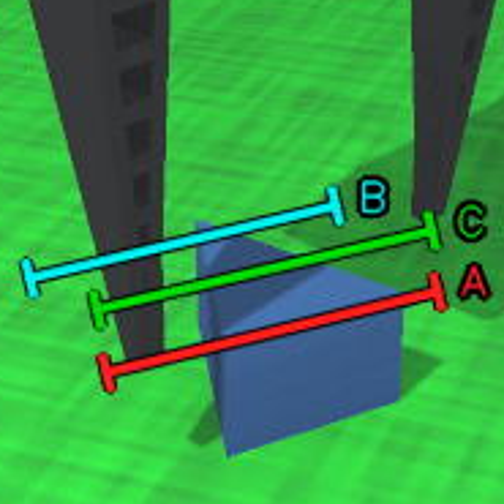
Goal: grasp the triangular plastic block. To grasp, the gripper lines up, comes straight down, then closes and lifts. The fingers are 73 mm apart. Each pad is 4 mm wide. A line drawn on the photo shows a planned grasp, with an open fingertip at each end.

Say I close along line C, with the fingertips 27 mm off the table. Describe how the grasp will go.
A finger catches its edge, and pushes it aside.
